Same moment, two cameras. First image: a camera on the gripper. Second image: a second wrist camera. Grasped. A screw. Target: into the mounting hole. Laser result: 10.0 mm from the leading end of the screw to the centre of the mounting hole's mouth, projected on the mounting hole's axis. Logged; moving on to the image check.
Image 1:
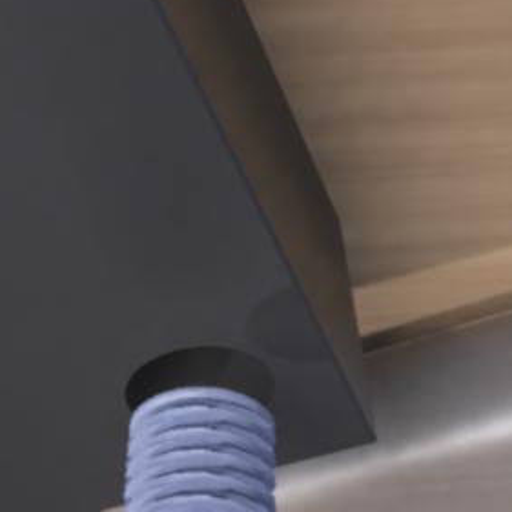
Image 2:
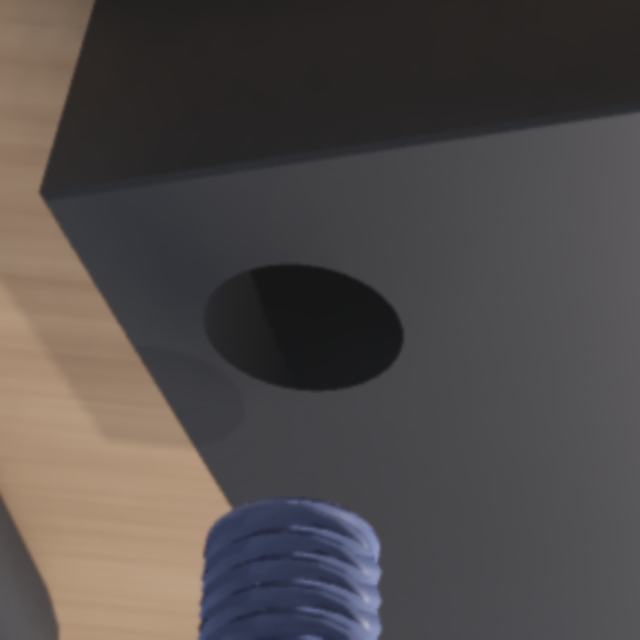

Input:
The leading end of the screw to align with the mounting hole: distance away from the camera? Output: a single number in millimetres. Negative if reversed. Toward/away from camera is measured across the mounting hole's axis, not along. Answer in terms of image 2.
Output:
-10
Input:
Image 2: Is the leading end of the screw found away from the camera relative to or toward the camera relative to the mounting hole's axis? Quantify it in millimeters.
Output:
Away, 10 mm
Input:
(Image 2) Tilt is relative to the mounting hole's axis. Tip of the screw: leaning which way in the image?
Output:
Left
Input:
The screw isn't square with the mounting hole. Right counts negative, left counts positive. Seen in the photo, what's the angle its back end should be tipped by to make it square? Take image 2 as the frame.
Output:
5°
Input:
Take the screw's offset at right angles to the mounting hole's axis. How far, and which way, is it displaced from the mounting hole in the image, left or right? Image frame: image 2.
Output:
1 mm right
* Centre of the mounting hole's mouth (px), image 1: (200, 390)
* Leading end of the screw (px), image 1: (202, 425)
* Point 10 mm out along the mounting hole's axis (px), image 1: (208, 490)
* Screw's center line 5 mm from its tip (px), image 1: (200, 480)
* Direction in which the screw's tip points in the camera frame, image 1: [0.00, -0.70, 0.71]
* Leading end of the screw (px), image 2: (292, 542)
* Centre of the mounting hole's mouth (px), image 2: (303, 329)
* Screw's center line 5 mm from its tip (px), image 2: (290, 609)
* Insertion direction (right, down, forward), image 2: [0.09, -0.70, 0.71]
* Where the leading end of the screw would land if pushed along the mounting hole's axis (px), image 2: (309, 419)
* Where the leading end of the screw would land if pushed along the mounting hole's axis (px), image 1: (194, 323)
